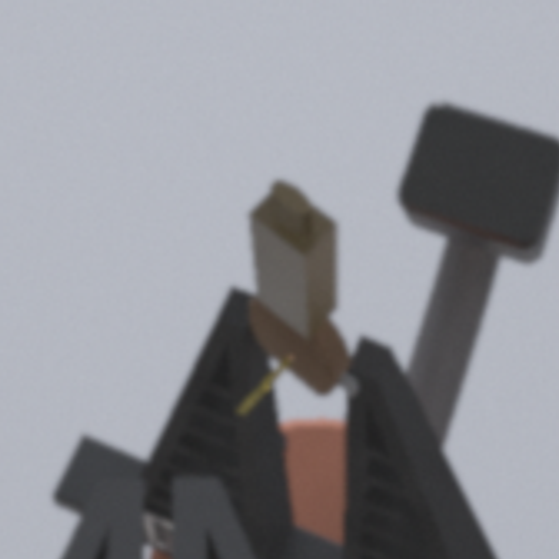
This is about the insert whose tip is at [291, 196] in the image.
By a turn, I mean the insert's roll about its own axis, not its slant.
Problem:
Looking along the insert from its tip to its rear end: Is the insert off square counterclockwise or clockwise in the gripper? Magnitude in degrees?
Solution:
Clockwise, 18 degrees

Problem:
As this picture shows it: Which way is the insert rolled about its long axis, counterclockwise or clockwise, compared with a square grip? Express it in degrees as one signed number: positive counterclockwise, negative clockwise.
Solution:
-18

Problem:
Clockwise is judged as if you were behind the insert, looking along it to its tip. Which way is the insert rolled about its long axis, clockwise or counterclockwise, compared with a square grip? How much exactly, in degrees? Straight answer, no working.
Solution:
Counterclockwise, 18 degrees
